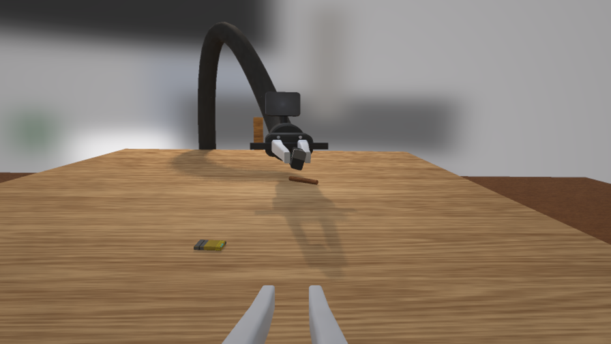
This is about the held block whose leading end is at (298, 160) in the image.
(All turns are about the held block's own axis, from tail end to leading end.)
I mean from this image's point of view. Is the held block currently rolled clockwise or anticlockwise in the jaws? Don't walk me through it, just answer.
clockwise
